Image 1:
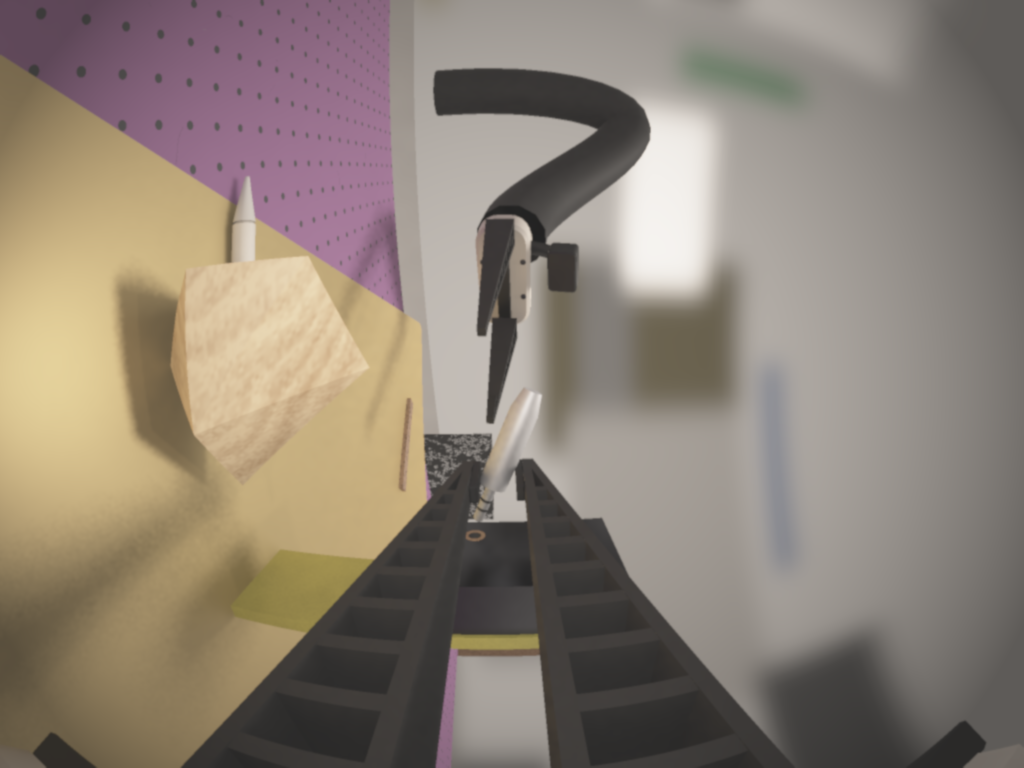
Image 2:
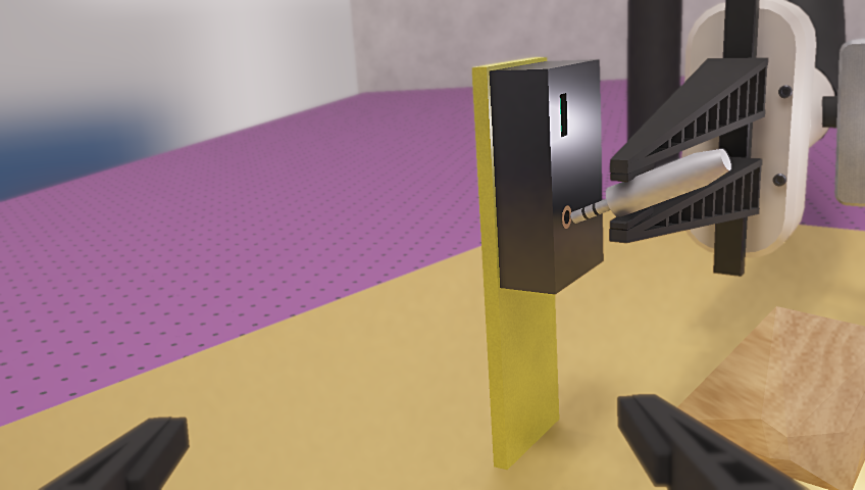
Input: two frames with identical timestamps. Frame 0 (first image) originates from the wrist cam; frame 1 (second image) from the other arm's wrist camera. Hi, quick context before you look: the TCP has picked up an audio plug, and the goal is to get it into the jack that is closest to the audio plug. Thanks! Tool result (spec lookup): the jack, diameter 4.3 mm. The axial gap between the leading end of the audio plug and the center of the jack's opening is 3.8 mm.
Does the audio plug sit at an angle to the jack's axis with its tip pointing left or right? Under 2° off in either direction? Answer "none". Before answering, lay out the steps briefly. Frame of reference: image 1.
Tip at [477, 519]
30 mm back along its center line: [511, 441]
If it were straight, that would be at [473, 434]
The difference has a component of 37.4 px right
At about 3.2 px/mm, that's 37.4 / 3.2 = 11.7 mm
Its tail end leans asin(11.7 / 30) = 23° that way, so its tip points left
So: left
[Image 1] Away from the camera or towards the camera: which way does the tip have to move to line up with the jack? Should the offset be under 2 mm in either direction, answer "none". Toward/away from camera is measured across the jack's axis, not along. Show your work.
Image 1: tip at [477, 519], jack at [474, 535]
Image 2: tip at [572, 218], jack at [566, 217]
Let g be the gap along the axis, d the offset away from image 1's camera, and s the offset to the right in image 1
s ≈ 1.2 mm
In image 1 it looks 5.3 mm out along the axis: 0.86 g + 0.5 d = 5.3
In image 2 it looks 1.7 mm out along the axis: 0.92 g - 0.38 d - 0.13 s = 1.7
Solving: g = 3.7 mm, d = 4.2 mm
So: towards
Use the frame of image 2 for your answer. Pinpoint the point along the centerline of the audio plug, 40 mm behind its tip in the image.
[699, 169]
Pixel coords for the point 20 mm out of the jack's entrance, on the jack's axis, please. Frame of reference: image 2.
[631, 221]
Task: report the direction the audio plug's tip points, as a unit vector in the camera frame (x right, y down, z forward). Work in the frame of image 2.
[-0.75, 0.31, 0.59]
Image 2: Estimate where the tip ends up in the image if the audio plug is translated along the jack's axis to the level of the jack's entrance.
[560, 217]
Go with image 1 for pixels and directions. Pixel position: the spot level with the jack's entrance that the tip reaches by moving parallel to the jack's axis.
[478, 529]
